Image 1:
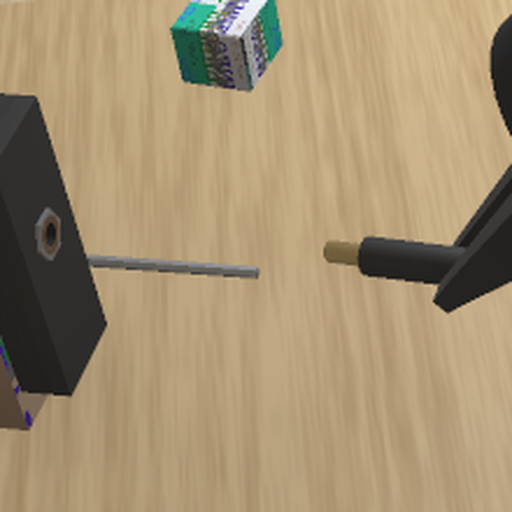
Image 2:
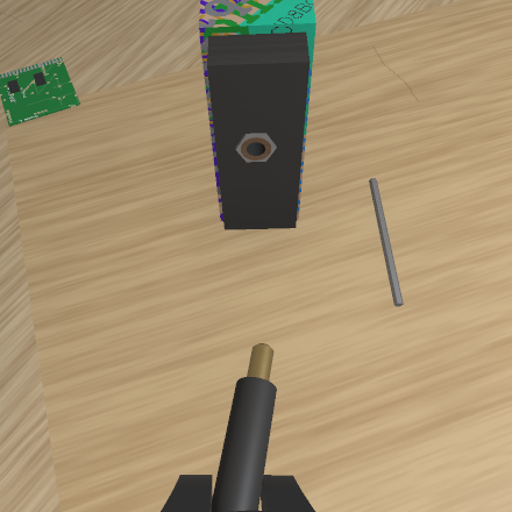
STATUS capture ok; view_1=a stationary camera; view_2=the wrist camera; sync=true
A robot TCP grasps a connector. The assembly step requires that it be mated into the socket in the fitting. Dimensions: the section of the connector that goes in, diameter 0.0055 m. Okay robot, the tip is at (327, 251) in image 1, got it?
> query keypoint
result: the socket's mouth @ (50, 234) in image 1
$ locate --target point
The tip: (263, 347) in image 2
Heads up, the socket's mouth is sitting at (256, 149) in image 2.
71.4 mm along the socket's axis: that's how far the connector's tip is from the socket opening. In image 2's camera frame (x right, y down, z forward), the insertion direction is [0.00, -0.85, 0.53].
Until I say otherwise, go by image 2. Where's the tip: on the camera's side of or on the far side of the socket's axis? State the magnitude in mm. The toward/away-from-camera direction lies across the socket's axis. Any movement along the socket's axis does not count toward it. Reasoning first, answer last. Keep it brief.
Image 2: tip at (263, 347), socket at (256, 149)
Image 1: tip at (327, 251), socket at (50, 234)
Let g be the gap along the axis, d the offset away from image 2's camera, and s the offset to the right in image 2
s ≈ 0.6 mm
In image 2 it looks 48.4 mm out along the axis: 0.69 g + 0.72 d = 48.4
In image 1 it looks -1.7 mm across the axis (down is positive): 0.75 d - 0.67 s = -1.7
Solving: g = 72.0 mm, d = -1.7 mm
Answer: 1.7 mm to the camera's side
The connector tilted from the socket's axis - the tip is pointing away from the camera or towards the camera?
Away
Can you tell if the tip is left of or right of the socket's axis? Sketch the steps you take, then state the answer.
Tip at (263, 347), socket at (256, 149)
Gap along the axis ≈ 71.4 mm
Pushed straight in, it lands at (257, 145)
Its miss has a component of 1.9 px right
Scale that way ≈ 3.07 px/mm
Offset = 1.9 / 3.07 = 0.6 mm
Answer: Right
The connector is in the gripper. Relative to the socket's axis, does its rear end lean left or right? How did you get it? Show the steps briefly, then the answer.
Tip at (263, 347)
30 mm back along its center line: (242, 465)
If it were straight, that would be at (267, 472)
The difference has a component of 24.6 px left
At about 4.57 px/mm, that's 24.6 / 4.57 = 5.4 mm
Its rear end leans asin(5.4 / 30) = 10° that way, so its tip points right
Answer: Left
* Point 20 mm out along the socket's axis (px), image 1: (127, 241)
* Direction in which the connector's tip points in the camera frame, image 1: [-0.95, -0.15, 0.29]
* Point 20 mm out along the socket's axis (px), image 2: (257, 195)
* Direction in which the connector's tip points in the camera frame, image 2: [0.19, -0.78, 0.60]
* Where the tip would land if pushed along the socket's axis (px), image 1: (49, 228)
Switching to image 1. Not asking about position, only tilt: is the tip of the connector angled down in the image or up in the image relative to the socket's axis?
Up
